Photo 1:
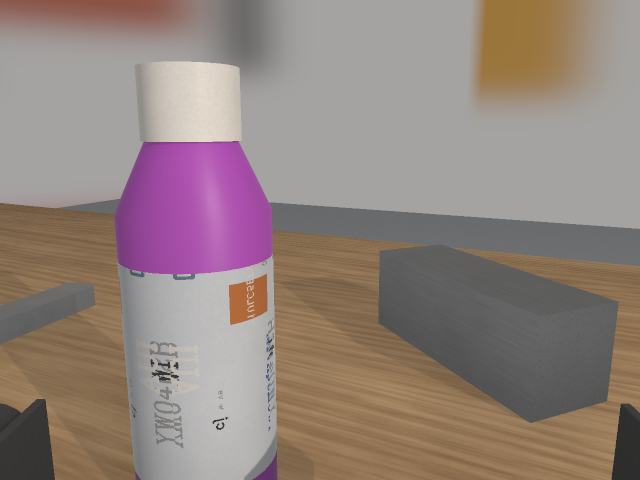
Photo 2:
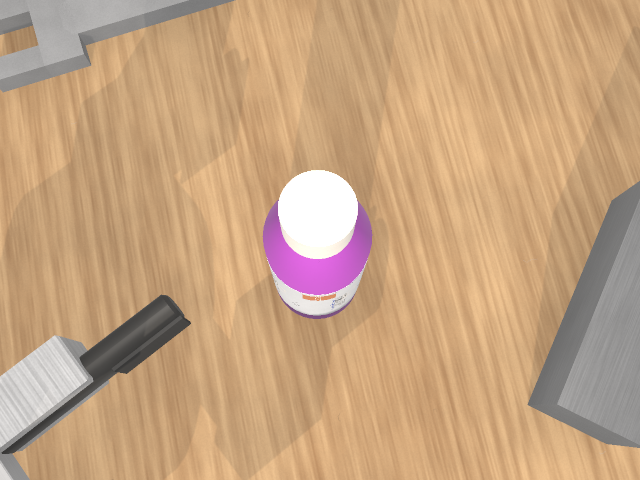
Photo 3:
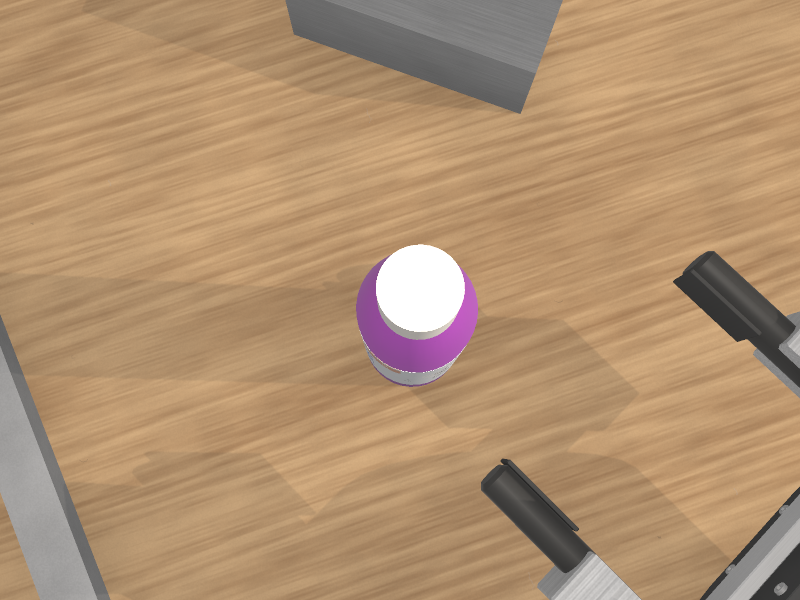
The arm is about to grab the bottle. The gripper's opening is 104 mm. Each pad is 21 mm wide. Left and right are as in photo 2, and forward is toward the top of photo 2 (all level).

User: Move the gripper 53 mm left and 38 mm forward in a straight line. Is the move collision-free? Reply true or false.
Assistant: true
